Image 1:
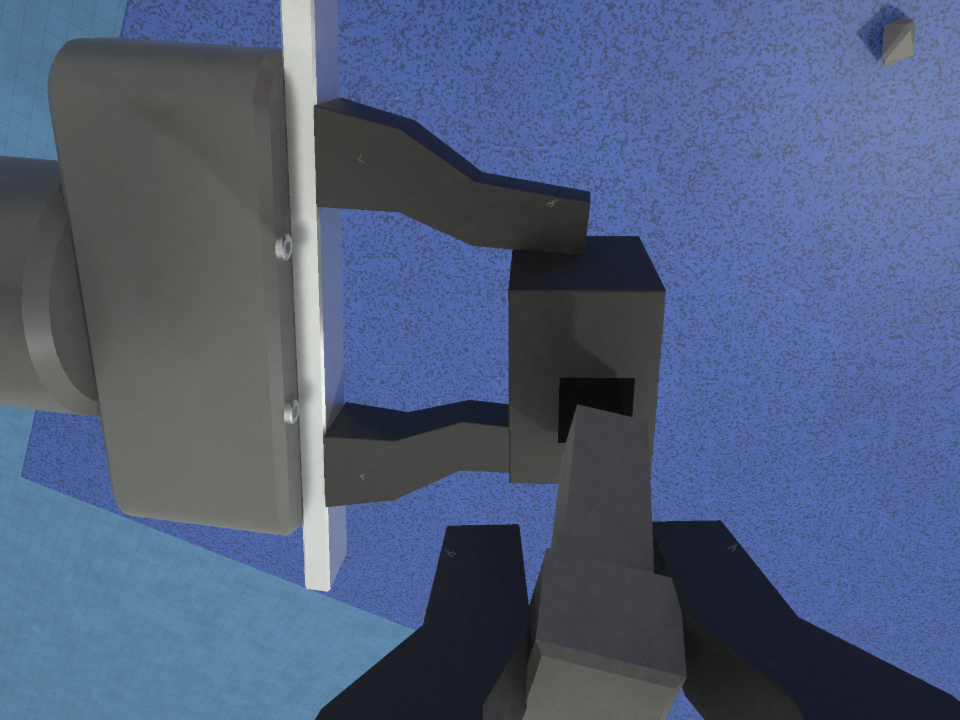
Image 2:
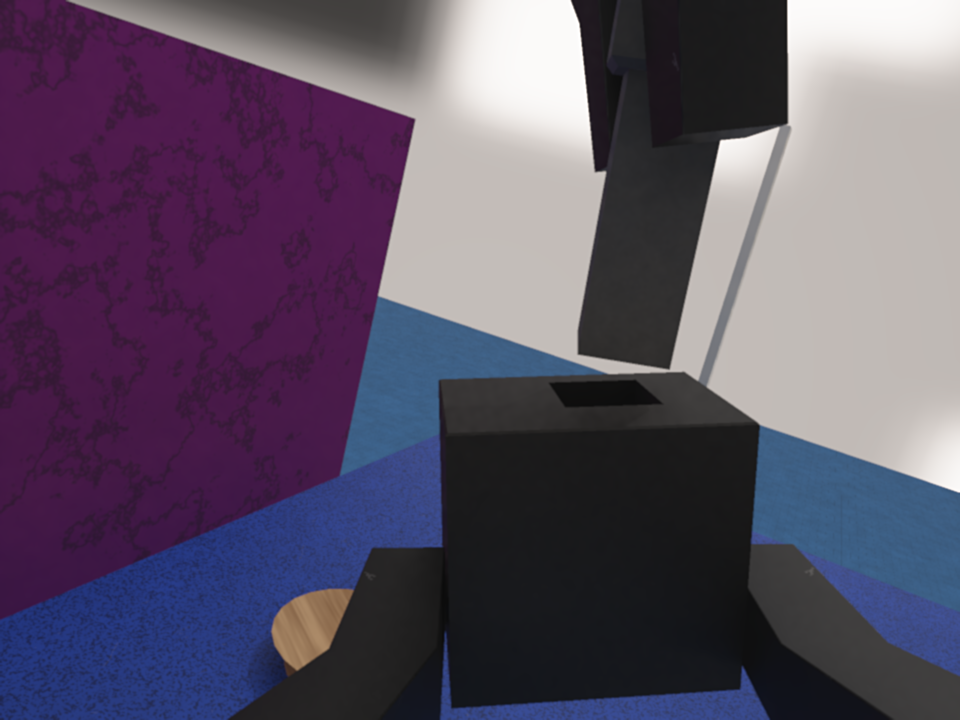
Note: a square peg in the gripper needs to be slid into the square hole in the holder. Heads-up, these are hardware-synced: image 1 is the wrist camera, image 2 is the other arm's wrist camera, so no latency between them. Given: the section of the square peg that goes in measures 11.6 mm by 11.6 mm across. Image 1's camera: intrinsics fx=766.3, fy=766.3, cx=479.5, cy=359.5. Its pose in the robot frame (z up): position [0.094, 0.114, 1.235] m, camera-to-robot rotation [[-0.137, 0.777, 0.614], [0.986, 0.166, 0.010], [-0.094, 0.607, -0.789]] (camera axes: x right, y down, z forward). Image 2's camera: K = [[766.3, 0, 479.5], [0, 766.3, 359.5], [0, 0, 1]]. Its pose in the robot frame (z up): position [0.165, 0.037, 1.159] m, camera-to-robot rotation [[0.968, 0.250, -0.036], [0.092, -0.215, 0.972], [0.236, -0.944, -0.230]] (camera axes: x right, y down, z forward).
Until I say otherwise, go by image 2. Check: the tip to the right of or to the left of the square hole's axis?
right
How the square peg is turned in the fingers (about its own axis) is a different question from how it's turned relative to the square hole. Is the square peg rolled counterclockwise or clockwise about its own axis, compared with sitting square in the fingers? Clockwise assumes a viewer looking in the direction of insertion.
clockwise
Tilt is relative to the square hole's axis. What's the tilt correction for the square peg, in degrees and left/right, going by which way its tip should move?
9° right
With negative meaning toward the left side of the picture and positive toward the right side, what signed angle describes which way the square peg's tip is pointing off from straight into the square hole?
-9°
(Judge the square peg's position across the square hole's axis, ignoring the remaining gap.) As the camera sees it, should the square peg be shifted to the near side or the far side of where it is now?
the near side
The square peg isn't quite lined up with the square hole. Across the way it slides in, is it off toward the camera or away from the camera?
away
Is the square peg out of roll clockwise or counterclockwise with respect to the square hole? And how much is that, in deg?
clockwise, 12°
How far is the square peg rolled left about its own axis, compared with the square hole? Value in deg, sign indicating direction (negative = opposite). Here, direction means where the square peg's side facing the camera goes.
12
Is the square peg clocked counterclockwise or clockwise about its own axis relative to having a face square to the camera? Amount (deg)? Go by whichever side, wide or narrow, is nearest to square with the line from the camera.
counterclockwise, 6°
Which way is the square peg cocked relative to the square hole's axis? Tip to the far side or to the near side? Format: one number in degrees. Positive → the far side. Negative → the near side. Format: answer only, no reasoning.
4
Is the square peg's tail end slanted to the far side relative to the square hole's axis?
no
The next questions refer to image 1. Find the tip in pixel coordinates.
(603,440)
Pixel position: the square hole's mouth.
(595,411)
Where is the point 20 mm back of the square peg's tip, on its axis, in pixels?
(599,525)
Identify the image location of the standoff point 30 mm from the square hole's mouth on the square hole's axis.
(611,513)
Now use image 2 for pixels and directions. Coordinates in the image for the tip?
(620,349)
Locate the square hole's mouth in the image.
(602,392)
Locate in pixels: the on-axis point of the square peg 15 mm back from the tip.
(643,236)
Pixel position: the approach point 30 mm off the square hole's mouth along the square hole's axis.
(608,158)
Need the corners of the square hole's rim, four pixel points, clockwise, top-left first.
(548,382), (635,379), (663,404), (565,407)
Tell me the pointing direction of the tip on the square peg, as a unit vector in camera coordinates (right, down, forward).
[-0.13, 0.94, 0.31]
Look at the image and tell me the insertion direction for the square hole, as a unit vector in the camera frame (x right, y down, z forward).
[0.01, 0.97, 0.22]
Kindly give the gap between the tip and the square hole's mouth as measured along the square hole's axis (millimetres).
5.6 mm
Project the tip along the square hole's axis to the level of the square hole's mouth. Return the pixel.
(619,390)
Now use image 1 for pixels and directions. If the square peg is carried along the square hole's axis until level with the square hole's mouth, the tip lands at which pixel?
(600,424)
